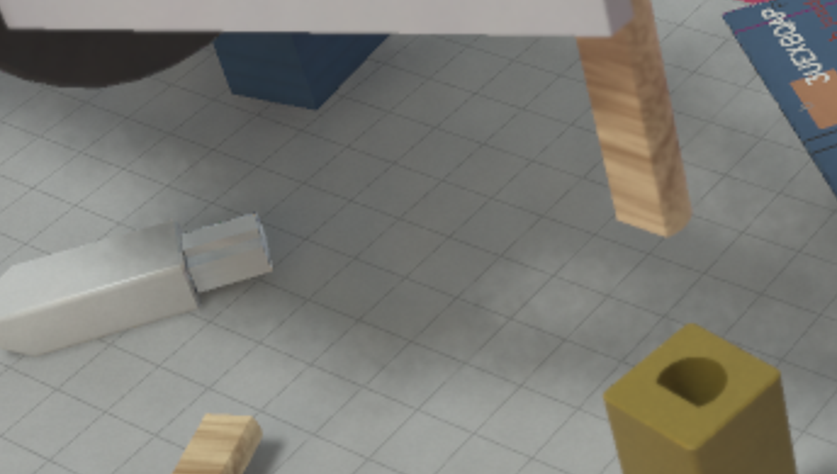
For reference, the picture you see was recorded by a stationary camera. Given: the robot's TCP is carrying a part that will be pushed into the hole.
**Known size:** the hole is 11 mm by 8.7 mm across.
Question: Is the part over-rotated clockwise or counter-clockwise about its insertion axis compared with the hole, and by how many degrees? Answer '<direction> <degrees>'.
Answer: counter-clockwise 8.5
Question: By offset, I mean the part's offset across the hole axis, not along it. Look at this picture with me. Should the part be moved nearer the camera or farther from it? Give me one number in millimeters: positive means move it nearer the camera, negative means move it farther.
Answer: +3 mm
